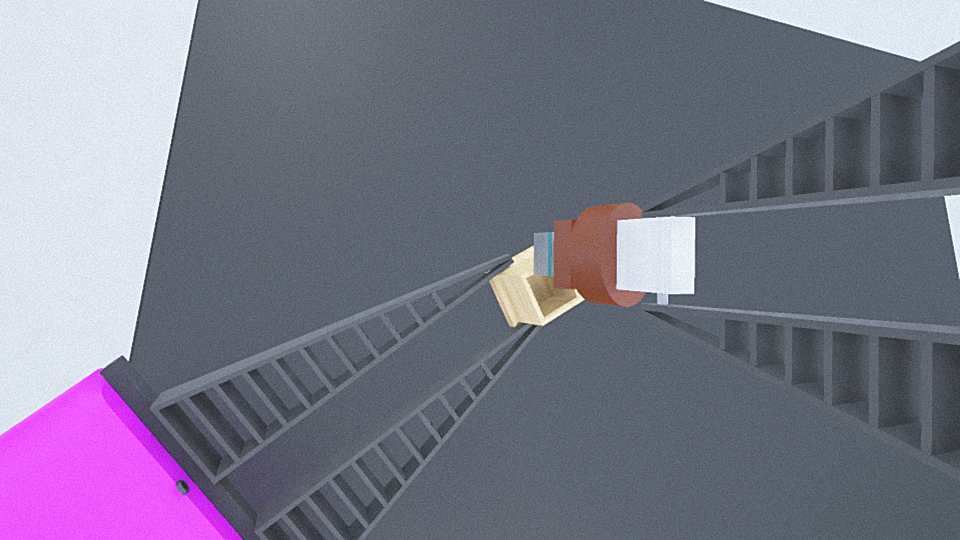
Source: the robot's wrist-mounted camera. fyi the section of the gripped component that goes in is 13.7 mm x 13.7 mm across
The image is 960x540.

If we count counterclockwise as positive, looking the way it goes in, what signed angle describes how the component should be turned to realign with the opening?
27°
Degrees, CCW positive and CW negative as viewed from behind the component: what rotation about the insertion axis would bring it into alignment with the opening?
27°
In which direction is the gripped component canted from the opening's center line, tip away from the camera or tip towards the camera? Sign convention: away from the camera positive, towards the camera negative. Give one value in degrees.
+2
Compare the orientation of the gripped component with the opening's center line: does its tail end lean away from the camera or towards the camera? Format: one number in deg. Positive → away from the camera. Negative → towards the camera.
-2
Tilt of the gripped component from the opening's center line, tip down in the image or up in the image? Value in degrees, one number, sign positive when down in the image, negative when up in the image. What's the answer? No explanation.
-1
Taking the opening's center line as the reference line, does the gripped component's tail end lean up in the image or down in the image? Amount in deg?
1° down
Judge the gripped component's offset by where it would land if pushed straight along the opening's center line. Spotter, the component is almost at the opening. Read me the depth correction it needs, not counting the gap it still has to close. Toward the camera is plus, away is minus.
-2 mm
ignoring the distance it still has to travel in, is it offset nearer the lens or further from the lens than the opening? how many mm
nearer the lens, 2 mm
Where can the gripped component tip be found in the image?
[551, 254]
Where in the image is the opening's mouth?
[553, 287]
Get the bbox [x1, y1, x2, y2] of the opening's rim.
[527, 258, 578, 317]
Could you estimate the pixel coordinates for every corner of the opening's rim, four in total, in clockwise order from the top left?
[527, 278], [561, 258], [578, 296], [544, 317]
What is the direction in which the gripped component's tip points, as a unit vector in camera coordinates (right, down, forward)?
[-0.39, -0.03, 0.92]
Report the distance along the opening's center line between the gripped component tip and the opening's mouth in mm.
2 mm
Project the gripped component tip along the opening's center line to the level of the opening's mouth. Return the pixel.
[547, 254]
